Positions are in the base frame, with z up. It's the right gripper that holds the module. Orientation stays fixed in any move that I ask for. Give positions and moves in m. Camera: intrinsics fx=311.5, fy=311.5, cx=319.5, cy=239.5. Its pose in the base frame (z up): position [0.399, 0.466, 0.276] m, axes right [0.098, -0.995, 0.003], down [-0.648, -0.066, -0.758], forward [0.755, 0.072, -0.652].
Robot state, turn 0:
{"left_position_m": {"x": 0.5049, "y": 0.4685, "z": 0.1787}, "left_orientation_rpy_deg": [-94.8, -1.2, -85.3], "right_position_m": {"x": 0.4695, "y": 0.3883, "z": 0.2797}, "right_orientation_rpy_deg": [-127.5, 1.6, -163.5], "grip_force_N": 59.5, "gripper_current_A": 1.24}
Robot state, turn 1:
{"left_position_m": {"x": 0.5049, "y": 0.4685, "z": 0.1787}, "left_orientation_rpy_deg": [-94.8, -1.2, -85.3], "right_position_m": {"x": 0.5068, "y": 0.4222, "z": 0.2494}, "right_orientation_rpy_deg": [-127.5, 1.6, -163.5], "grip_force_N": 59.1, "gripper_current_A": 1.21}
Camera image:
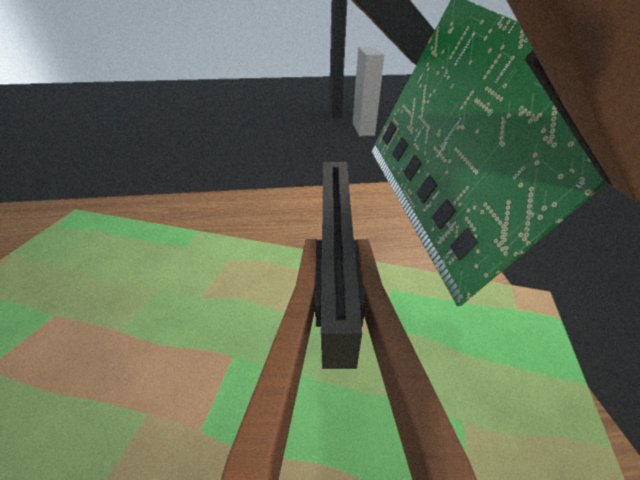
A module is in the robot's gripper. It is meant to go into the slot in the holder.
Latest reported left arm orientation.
[-94.8, -1.2, -85.3]
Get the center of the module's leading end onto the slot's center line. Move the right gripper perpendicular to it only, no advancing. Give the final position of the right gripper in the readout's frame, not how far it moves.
{"x": 0.5044, "y": 0.4499, "z": 0.2488}
